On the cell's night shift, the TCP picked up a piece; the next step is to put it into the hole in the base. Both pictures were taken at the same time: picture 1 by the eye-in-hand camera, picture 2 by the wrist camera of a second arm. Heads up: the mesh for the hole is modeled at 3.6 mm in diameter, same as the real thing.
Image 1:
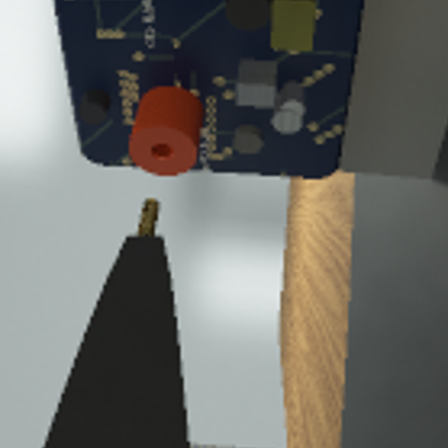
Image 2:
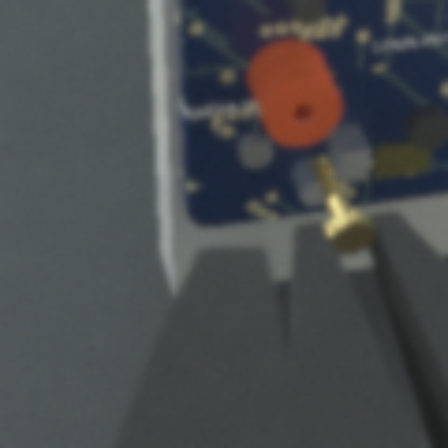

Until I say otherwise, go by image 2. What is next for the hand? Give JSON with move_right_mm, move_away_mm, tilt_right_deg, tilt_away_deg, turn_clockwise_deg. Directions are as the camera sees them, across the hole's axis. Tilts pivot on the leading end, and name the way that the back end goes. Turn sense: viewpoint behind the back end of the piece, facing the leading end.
{"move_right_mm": 0.4, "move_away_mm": 0.2, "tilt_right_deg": 0, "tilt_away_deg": 0, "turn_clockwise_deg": 0}
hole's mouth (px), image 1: (162, 152)
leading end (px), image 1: (152, 203)
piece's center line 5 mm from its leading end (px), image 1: (147, 225)
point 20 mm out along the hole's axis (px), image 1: (145, 234)
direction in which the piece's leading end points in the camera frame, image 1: [0.10, -0.80, 0.59]
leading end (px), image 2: (321, 164)
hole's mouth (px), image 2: (303, 114)
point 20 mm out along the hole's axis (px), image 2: (337, 194)
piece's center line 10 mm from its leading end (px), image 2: (338, 205)
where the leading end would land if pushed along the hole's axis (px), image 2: (300, 115)
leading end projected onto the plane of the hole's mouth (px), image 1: (162, 154)
